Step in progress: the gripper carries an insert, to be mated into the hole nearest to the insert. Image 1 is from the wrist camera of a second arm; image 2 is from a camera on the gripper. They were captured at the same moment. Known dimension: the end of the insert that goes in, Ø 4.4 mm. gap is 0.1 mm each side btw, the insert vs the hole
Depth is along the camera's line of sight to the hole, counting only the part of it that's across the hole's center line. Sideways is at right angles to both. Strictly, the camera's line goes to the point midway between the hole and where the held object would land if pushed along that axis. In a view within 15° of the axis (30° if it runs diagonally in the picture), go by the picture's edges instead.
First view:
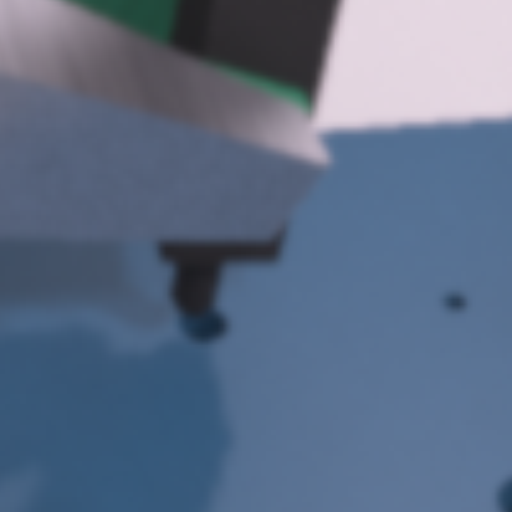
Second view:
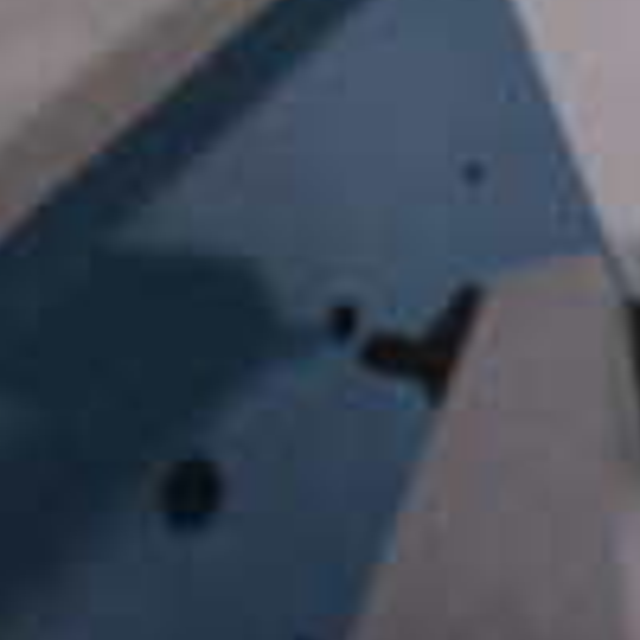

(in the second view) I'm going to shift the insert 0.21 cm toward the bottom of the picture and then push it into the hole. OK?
No. That move goes the wrong way. Tilt the insert's back end 5° toward the bottom of the picture, pivoting on its tip. Move the insert 0.21 cm toward the top of the picture. Then push it straight in.
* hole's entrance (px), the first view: (202, 323)
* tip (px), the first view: (191, 305)
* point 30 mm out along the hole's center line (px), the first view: (231, 79)
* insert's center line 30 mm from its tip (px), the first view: (247, 45)
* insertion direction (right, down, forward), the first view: [-0.05, 0.76, 0.65]
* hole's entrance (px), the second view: (343, 324)
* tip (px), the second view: (368, 351)
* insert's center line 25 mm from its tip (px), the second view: (594, 378)
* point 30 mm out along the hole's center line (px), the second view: (602, 382)
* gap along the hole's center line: 0.39 cm
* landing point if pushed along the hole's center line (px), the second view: (338, 343)
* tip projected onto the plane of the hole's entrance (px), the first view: (187, 334)
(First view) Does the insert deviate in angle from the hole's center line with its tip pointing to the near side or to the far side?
near side
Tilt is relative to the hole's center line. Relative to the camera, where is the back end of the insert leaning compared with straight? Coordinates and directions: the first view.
Away from the camera
